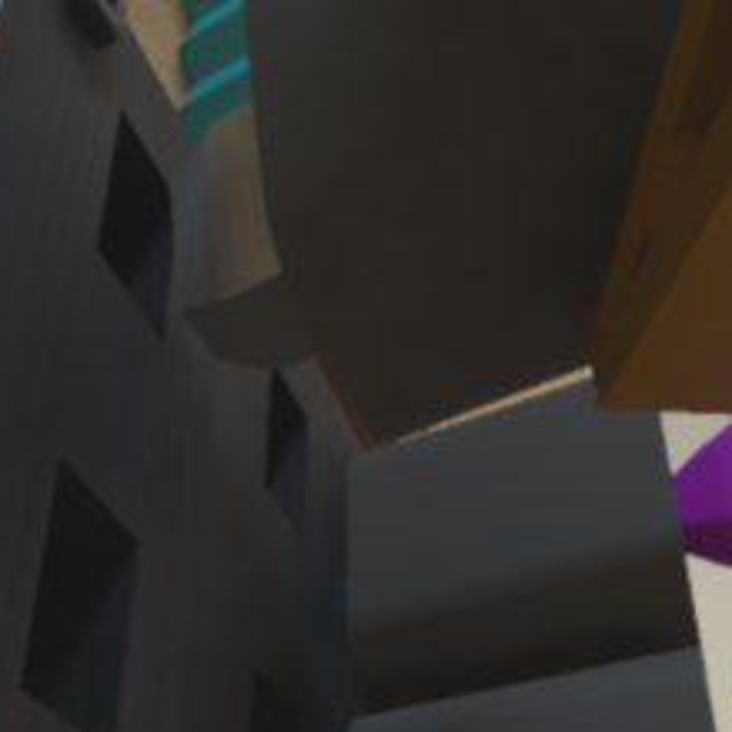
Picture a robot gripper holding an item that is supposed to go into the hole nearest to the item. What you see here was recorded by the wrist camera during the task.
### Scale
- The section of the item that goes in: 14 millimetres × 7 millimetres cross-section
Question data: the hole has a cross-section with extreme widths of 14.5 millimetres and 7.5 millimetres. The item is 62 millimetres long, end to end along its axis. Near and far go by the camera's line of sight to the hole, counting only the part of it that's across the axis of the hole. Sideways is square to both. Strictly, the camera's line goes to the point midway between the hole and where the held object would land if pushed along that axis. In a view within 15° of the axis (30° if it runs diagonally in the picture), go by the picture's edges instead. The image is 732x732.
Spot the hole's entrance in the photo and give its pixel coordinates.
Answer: (141, 224)
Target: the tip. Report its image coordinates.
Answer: (195, 275)
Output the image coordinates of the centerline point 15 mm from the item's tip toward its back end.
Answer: (410, 165)
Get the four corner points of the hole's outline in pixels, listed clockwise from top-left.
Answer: (120, 105), (180, 204), (163, 343), (96, 248)
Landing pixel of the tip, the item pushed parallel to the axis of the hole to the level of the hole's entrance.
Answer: (156, 293)
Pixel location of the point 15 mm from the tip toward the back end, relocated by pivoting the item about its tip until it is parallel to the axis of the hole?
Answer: (411, 173)
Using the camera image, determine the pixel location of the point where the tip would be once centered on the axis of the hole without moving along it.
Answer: (180, 204)
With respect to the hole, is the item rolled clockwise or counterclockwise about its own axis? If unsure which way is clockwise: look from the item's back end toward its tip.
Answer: Counterclockwise
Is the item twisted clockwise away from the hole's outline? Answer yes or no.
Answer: No
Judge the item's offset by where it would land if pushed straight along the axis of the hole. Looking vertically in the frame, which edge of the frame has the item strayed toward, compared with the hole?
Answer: The bottom edge
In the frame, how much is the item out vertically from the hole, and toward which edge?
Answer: 4 mm, toward the bottom edge
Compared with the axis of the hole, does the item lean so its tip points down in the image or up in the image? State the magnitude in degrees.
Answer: 1° down
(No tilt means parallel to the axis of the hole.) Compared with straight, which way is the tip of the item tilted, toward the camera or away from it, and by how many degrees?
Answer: Toward the camera, 2°
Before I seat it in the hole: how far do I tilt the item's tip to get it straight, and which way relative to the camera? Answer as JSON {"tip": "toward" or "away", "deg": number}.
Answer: {"tip": "away", "deg": 2}
